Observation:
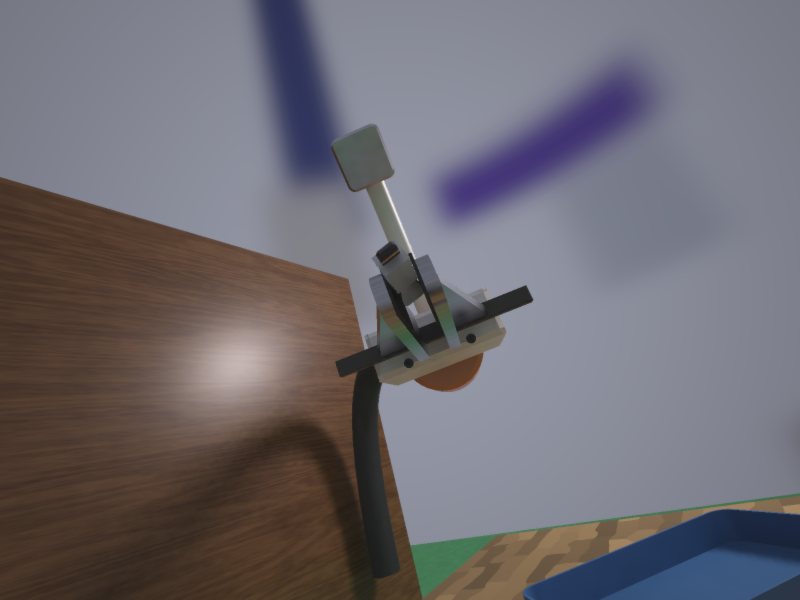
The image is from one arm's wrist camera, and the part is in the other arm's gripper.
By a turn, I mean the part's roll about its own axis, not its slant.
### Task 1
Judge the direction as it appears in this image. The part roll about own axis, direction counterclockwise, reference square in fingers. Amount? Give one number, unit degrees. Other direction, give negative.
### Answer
+17

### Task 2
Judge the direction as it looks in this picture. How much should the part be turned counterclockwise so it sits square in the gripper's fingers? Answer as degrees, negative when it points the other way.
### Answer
-17
